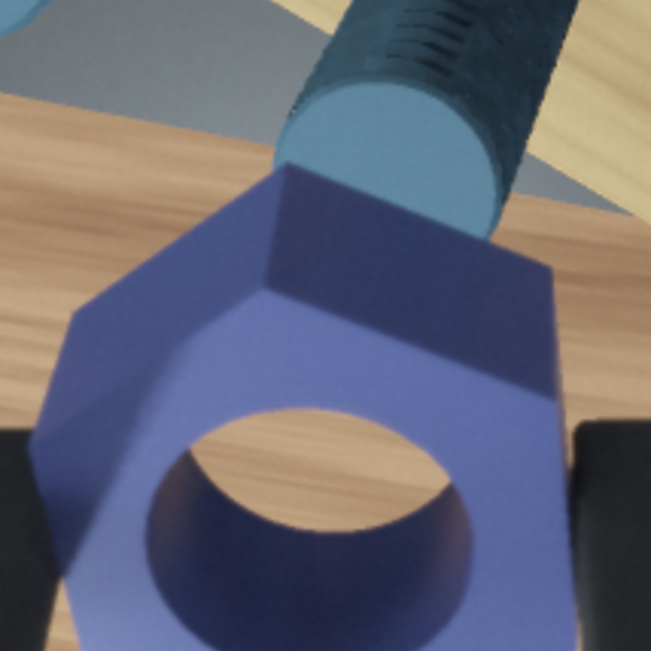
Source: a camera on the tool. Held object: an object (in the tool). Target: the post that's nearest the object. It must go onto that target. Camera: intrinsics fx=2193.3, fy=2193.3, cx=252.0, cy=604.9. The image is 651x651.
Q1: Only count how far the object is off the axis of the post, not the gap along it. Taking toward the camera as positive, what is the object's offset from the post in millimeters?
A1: 2.7 mm
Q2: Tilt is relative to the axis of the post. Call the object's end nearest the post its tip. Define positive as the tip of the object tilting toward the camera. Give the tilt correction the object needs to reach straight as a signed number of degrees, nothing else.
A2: 4
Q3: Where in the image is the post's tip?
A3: (384, 187)
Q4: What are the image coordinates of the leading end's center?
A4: (327, 407)
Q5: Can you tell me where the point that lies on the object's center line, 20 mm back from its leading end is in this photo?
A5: (309, 547)
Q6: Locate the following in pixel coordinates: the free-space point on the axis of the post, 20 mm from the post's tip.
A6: (339, 286)
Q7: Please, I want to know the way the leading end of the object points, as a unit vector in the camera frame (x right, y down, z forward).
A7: [0.10, -0.60, 0.80]
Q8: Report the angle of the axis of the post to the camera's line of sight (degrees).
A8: 29°
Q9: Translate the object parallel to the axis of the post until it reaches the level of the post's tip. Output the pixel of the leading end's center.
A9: (425, 178)
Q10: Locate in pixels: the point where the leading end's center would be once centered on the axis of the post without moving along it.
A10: (280, 416)
